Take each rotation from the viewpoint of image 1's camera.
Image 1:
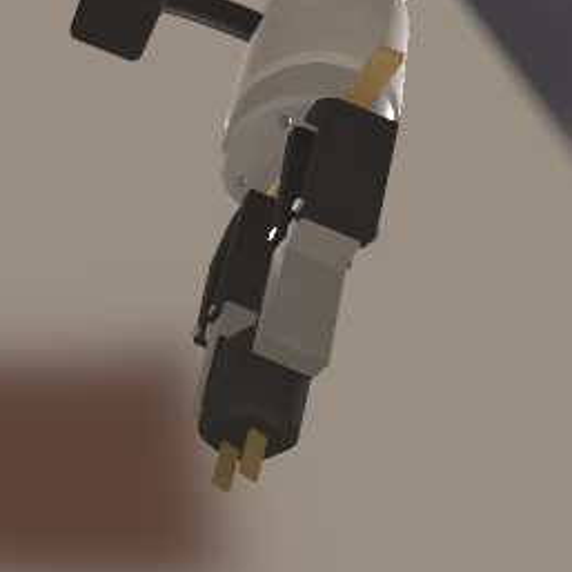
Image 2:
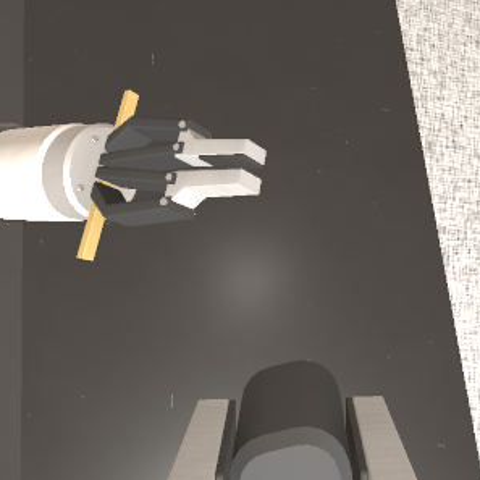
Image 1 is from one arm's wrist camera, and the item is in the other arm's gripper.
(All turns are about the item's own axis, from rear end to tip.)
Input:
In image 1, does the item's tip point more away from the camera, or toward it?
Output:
toward
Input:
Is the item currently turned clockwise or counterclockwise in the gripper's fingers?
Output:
clockwise
